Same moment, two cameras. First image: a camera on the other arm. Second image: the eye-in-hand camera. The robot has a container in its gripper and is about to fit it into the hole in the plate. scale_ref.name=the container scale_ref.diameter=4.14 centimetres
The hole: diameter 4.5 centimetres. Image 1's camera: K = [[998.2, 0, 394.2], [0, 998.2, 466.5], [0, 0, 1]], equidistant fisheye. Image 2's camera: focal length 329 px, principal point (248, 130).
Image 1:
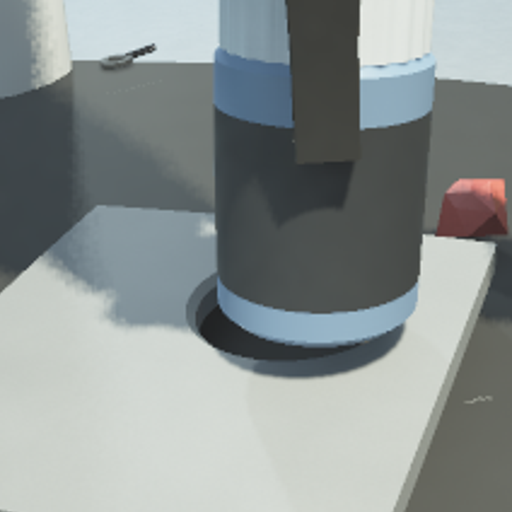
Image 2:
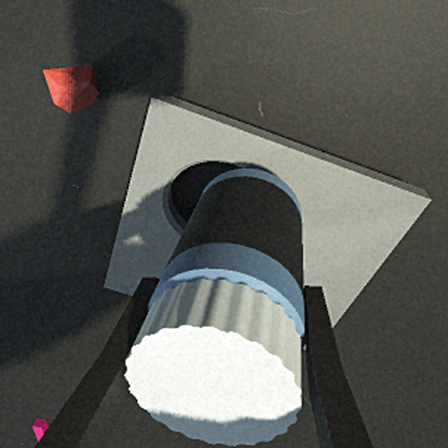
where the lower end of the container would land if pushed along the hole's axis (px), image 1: (319, 334)
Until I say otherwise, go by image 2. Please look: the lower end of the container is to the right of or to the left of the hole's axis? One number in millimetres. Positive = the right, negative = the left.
13.9
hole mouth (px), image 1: (293, 300)
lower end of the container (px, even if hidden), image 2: (250, 211)
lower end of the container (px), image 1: (317, 302)
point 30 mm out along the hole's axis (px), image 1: (285, 178)
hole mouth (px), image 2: (217, 208)
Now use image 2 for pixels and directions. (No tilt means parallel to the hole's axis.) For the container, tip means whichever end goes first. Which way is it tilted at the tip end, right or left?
right
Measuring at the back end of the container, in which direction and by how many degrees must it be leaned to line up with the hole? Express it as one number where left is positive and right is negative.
-4°
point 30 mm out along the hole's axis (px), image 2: (203, 261)
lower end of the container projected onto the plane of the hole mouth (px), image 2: (251, 199)
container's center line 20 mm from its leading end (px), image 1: (319, 213)
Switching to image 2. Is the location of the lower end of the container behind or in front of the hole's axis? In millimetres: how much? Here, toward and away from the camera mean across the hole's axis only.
in front, 7.6 mm
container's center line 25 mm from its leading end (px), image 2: (240, 255)
